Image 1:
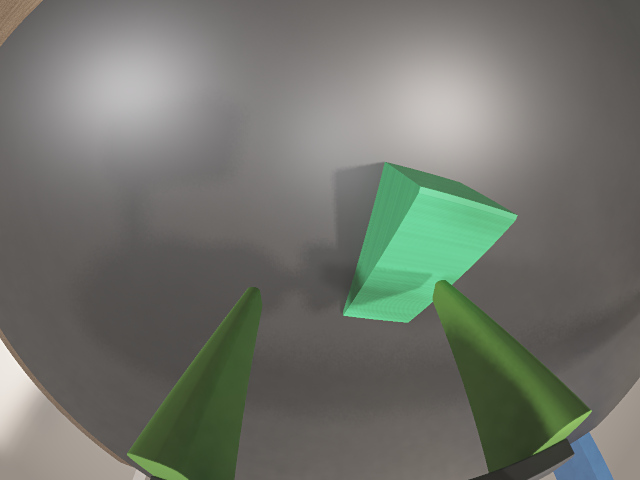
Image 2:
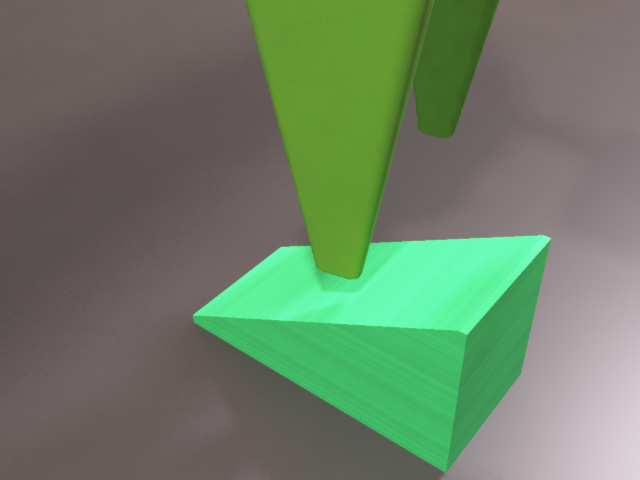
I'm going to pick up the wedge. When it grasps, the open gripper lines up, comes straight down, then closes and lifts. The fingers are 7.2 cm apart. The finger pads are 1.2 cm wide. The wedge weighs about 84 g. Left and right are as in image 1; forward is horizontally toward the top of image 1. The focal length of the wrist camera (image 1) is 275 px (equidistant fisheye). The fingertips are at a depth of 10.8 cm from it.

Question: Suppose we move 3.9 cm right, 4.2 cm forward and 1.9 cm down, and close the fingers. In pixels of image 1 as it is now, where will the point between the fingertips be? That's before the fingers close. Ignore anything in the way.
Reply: (439, 183)

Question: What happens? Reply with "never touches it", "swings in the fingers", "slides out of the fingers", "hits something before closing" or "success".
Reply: success
